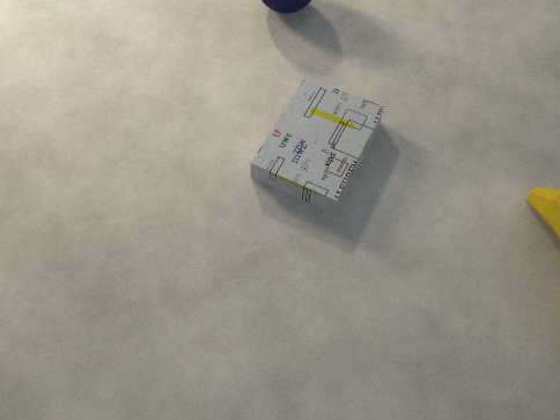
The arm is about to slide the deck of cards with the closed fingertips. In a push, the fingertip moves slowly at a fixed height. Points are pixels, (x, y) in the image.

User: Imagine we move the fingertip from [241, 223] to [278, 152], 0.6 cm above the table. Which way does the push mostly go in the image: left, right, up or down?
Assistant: up

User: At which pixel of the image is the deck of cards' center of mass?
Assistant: [318, 141]

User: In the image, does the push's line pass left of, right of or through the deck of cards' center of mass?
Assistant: Left of it

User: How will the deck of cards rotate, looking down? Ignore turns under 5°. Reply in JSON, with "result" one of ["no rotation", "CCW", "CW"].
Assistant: {"result": "CW"}
